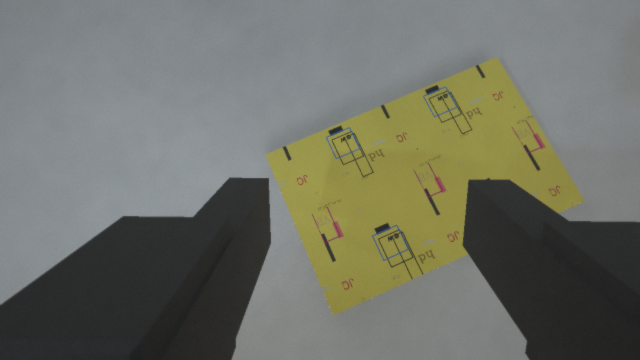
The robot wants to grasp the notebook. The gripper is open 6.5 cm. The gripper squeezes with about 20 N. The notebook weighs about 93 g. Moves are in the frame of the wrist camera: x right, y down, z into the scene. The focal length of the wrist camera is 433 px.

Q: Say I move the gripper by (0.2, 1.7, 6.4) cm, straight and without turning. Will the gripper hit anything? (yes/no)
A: yes

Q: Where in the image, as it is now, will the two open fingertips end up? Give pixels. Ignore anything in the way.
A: (290, 235) and (425, 237)
